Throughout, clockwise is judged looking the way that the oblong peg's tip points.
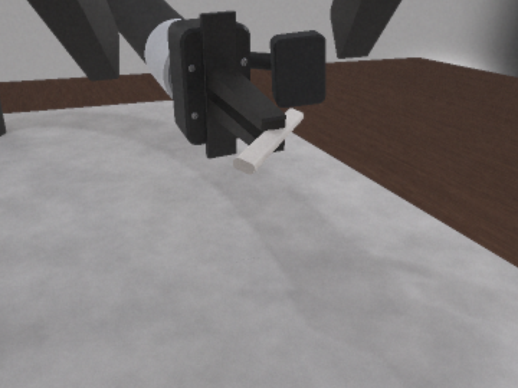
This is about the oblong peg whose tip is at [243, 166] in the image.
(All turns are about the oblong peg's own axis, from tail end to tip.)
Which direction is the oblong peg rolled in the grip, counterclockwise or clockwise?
Counterclockwise
